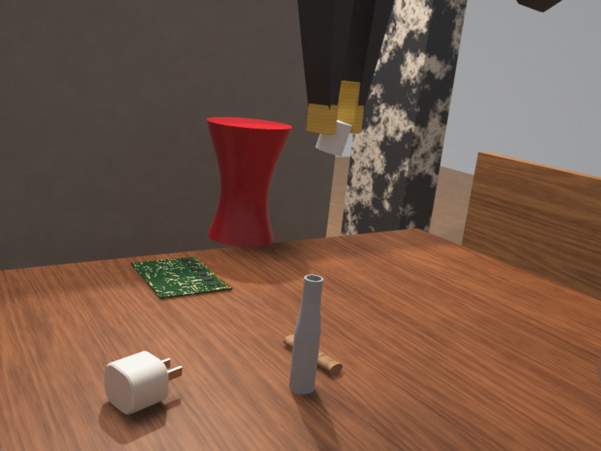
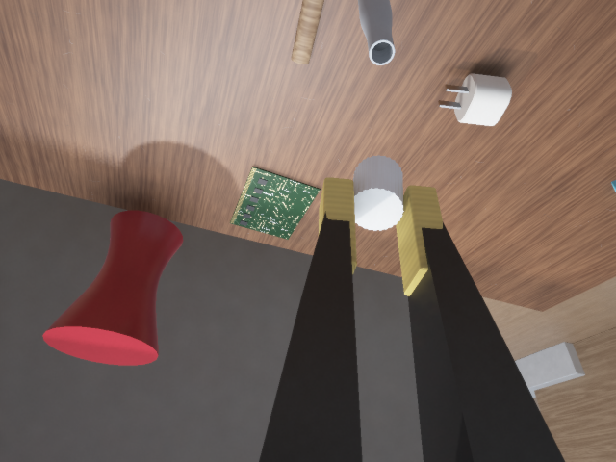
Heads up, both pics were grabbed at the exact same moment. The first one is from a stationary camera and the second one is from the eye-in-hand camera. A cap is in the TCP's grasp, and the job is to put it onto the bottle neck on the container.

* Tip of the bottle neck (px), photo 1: (313, 278)
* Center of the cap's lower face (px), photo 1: (328, 151)
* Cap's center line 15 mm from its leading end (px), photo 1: (336, 128)
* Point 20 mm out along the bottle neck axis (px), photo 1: (317, 248)
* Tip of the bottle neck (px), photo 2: (381, 53)
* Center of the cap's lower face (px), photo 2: (378, 176)
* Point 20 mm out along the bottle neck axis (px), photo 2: (385, 75)
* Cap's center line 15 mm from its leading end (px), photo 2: (376, 201)
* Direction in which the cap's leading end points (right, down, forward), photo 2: [0.16, -0.67, 0.72]
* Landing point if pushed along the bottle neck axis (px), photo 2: (365, 61)
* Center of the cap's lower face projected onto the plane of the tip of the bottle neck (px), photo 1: (314, 273)
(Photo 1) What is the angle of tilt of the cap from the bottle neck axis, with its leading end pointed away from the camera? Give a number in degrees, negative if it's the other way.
-1
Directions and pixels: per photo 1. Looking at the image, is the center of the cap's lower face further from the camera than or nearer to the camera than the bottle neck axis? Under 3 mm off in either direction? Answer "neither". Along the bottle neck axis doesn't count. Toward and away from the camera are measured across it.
Further
